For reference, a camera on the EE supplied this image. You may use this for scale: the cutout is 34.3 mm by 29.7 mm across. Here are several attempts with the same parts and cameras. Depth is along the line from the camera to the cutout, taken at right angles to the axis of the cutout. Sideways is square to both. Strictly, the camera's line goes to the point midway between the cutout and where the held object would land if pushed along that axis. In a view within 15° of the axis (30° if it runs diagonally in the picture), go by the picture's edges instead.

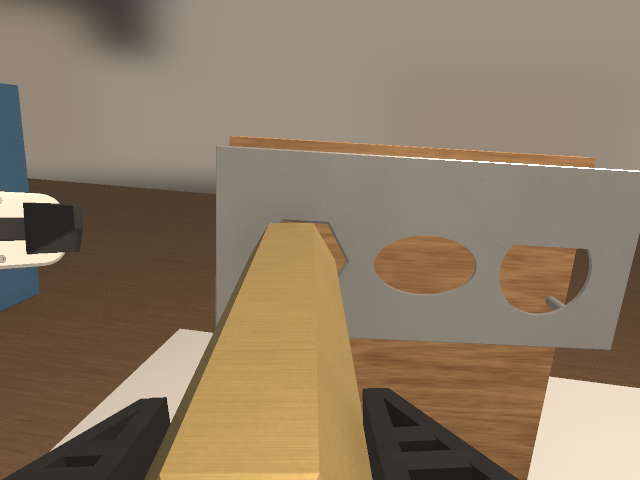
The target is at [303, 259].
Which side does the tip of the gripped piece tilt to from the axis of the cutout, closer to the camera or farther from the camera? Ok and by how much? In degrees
0°
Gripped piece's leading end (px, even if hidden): [291, 258]
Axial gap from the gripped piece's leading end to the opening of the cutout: 0.0001 m

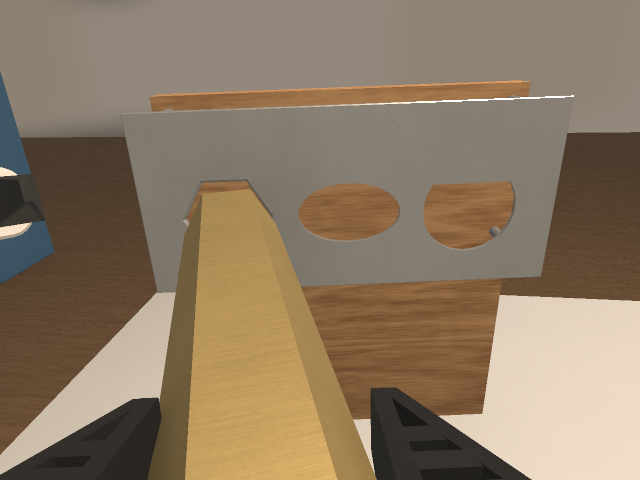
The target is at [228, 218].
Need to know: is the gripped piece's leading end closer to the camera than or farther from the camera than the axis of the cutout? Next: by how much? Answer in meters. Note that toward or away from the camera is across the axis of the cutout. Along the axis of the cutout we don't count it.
Closer, 0.0016 m
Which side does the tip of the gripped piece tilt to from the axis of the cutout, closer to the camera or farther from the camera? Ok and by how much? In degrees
Farther, 6°
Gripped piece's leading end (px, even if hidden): [230, 228]
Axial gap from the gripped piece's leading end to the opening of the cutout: 0.0112 m

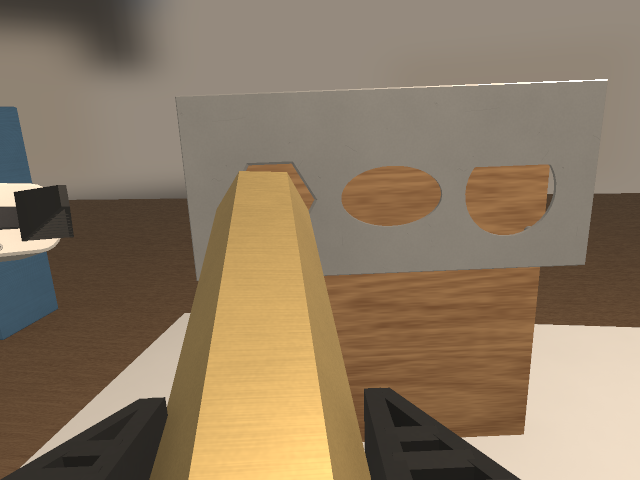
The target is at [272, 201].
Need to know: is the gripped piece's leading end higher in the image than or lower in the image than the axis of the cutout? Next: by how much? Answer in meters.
Lower, 0.0001 m
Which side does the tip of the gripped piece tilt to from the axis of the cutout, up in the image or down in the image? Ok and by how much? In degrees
Up, 12°
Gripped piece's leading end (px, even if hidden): [263, 208]
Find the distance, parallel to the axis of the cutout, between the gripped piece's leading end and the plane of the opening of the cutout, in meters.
Hard to tell when looking along the axis: probably 0.0030 to 0.0220 m. A look from the side would help.

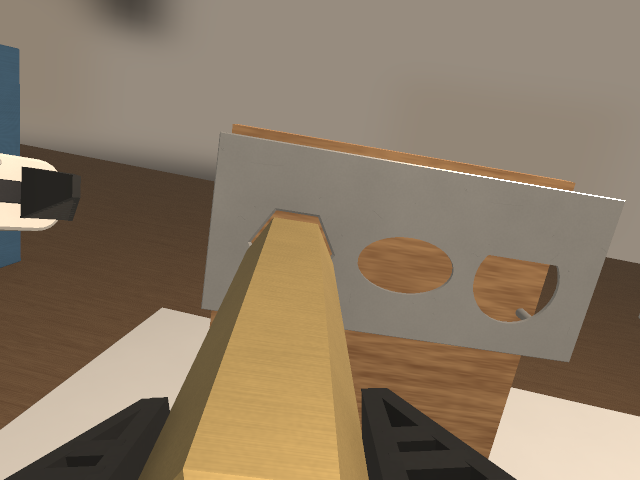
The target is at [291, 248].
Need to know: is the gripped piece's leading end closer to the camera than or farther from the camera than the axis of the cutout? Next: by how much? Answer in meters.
Farther, 0.0001 m
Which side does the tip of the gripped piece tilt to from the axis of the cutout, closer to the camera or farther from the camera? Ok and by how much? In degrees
0°
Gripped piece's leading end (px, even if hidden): [290, 256]
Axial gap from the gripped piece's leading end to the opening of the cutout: 0.0102 m

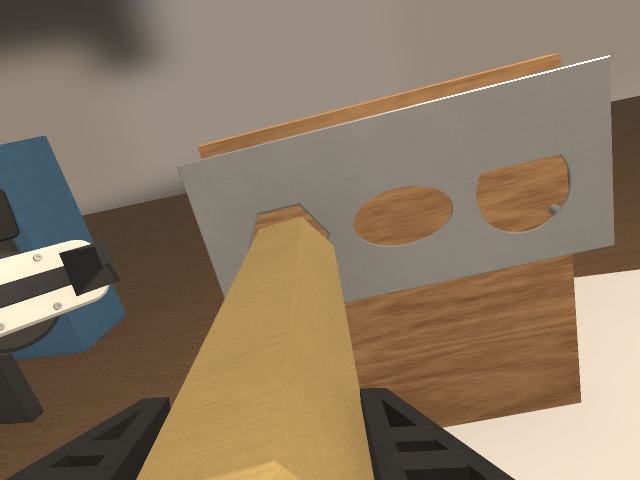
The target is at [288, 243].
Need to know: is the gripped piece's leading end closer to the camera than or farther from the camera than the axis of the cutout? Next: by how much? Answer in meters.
Farther, 0.0003 m
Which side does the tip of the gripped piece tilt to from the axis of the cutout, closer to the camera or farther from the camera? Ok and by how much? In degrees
Farther, 5°
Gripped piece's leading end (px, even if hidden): [292, 257]
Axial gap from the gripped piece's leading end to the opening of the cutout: 0.0129 m

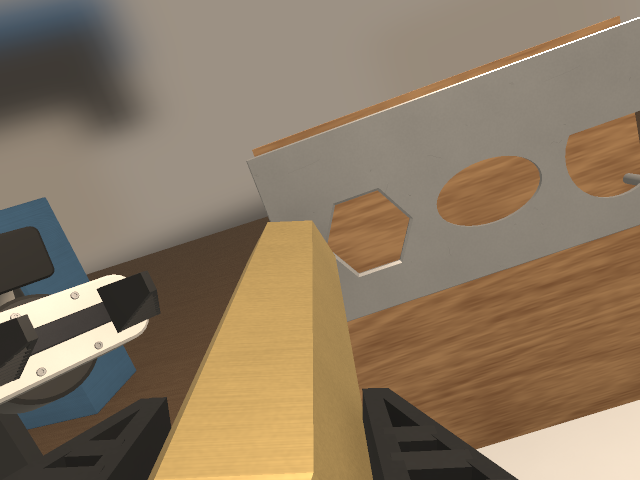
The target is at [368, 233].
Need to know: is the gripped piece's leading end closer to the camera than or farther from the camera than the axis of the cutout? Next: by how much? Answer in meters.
Farther, 0.0047 m
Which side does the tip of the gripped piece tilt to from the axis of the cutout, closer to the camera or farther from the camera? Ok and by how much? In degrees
0°
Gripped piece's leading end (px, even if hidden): [292, 257]
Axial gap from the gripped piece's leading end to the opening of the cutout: 0.0007 m

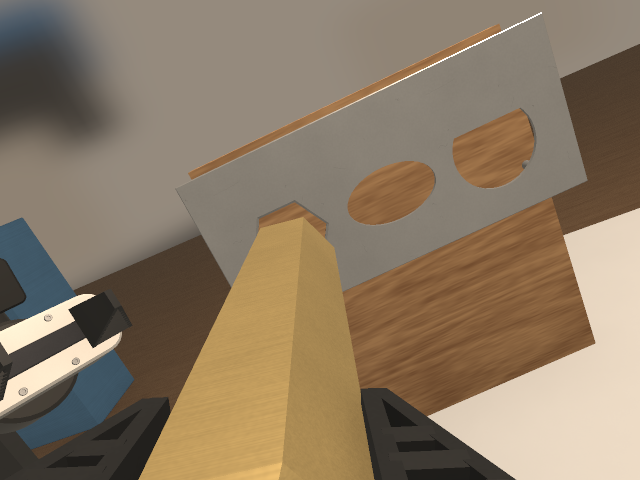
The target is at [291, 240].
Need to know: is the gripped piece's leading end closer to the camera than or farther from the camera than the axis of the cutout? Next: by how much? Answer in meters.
0.0000 m
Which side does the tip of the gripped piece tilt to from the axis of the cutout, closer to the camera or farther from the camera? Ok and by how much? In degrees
Farther, 1°
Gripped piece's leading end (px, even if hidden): [292, 257]
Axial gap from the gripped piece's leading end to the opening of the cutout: 0.0237 m

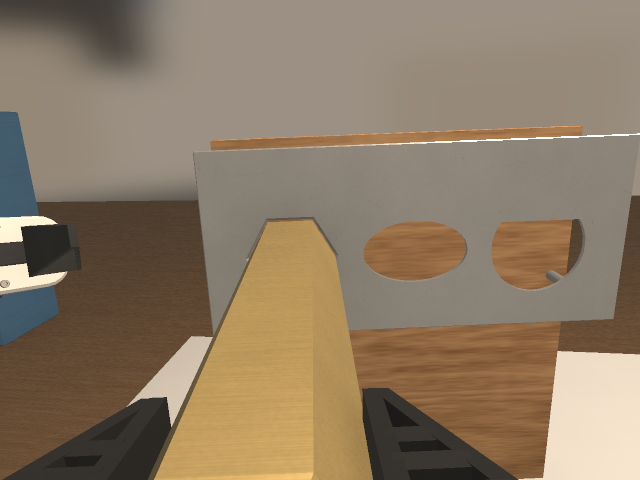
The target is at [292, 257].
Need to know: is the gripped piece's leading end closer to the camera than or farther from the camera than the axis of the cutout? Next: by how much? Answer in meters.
0.0000 m
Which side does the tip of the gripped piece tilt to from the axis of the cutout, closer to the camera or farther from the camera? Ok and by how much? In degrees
0°
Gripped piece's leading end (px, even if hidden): [292, 257]
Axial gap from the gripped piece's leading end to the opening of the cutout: 0.0001 m
